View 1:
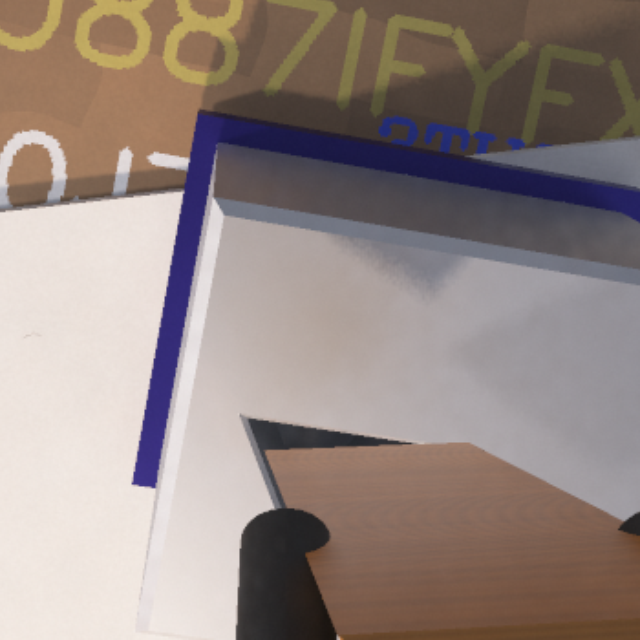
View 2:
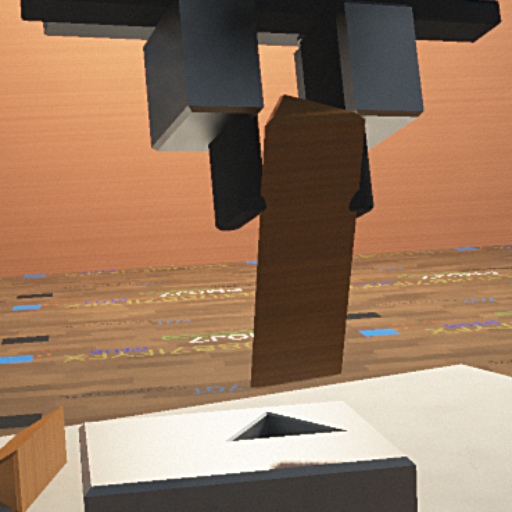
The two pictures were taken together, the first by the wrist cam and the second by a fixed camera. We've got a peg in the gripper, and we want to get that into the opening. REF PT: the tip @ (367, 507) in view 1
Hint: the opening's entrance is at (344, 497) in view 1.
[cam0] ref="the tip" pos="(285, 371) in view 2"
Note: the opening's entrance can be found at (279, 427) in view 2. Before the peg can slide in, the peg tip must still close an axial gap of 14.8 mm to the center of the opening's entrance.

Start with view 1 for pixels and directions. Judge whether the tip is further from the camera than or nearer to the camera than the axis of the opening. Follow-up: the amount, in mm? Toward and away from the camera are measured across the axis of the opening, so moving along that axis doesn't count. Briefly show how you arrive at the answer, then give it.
View 1: tip at (367, 507), opening at (344, 497)
View 2: tip at (285, 371), opening at (279, 427)
Let g be the gap along the axis, d the offset away from view 1's camera, and s the offset to the right in view 1
s ≈ 2.3 mm
In view 1 it looks 1.5 mm out along the axis: 0.49 g + 0.87 d - 0.02 s = 1.5
In view 2 it looks 12.6 mm out along the axis: 0.97 g + 0.21 d - 0.15 s = 12.6
Solving: g = 14.8 mm, d = -6.5 mm
Final answer: Nearer, 6.5 mm
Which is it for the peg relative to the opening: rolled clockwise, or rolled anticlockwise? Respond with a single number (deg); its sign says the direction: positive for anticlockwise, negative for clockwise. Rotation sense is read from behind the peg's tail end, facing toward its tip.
11
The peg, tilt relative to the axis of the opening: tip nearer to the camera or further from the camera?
Further
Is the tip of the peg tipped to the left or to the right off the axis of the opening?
Left
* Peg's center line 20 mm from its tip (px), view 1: (405, 553)
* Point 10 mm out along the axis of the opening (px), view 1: (355, 543)
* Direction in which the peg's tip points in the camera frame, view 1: [-0.07, 0.21, 0.97]
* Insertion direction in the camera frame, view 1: [-0.05, -0.11, 0.99]
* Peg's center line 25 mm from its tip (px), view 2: (292, 271)
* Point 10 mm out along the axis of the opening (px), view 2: (277, 385)
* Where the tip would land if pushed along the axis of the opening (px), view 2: (287, 434)
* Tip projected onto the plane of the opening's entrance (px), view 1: (350, 442)
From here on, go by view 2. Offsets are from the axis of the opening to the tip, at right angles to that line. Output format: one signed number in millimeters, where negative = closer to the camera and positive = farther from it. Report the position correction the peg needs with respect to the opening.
6.7
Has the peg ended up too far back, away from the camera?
No
